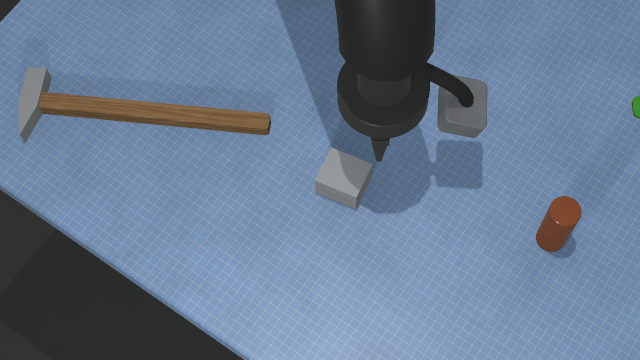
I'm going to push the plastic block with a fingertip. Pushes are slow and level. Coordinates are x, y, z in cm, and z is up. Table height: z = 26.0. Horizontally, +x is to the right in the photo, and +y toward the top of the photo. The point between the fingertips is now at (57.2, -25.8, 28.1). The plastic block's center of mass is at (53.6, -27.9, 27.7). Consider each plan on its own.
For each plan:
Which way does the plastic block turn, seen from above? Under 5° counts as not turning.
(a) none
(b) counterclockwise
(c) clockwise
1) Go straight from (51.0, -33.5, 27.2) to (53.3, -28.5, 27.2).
a
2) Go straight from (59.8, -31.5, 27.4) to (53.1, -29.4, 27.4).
c
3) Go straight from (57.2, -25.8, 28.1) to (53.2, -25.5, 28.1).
b
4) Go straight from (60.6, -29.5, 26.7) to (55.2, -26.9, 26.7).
b
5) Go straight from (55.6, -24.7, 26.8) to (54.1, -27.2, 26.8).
a
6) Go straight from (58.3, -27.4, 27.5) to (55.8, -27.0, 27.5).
b
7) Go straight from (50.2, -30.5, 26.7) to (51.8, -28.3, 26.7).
c
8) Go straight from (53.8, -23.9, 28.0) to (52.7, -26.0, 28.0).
b
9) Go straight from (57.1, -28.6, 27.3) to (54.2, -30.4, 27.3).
c
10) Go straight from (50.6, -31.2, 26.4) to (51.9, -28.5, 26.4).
c
